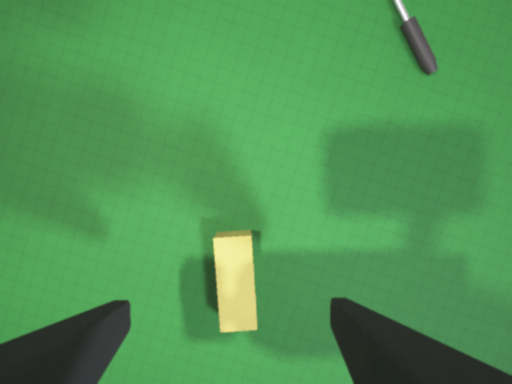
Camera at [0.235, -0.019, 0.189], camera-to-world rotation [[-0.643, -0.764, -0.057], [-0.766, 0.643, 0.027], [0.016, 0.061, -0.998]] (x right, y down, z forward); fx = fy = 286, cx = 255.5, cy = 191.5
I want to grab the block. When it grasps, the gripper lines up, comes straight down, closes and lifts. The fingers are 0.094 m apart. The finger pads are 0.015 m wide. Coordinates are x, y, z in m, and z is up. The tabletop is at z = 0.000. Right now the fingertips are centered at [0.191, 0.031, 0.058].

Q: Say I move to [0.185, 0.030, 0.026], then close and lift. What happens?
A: The fingers miss it, and close on air.

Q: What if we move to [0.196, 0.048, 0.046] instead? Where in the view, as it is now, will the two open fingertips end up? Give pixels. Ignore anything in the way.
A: [108, 318] and [292, 315]

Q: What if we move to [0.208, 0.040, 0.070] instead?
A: [77, 313] and [297, 310]

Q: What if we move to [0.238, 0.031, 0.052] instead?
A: [70, 237] and [266, 235]

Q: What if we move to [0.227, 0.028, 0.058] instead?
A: [85, 253] and [288, 252]

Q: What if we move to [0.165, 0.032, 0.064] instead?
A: [161, 364] and [367, 361]
